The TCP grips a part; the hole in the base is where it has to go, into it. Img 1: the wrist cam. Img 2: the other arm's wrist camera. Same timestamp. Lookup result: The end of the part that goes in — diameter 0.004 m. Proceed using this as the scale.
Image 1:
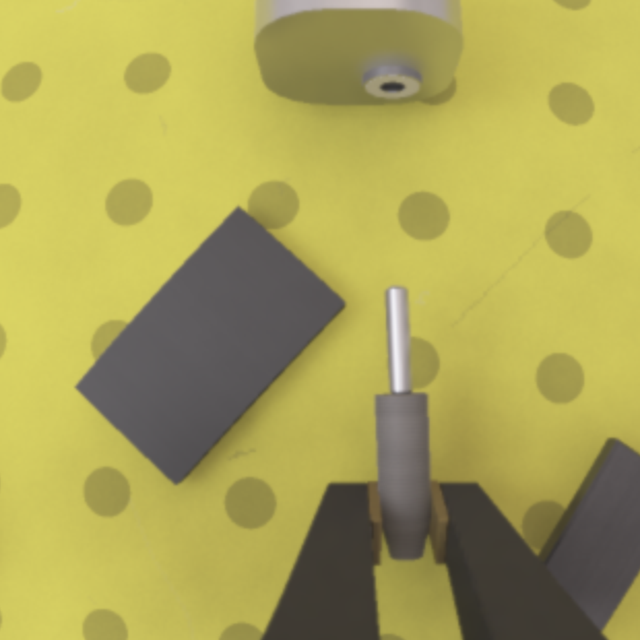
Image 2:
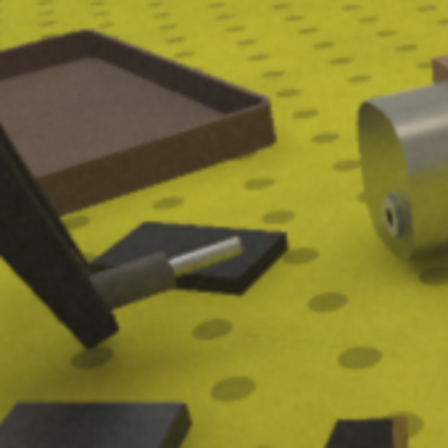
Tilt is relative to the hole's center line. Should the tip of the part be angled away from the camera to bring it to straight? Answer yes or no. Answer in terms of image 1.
yes

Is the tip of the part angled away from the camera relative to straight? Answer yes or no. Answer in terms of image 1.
no

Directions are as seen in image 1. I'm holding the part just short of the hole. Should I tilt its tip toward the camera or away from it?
Away from the camera.

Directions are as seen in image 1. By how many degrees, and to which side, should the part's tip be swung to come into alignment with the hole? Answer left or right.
2 degrees, right

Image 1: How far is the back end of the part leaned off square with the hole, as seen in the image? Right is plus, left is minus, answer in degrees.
2°

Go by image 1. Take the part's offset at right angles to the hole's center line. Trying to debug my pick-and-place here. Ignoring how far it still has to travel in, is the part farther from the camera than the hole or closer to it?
Closer

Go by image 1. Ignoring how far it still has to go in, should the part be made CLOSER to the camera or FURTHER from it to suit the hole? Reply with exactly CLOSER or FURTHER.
FURTHER
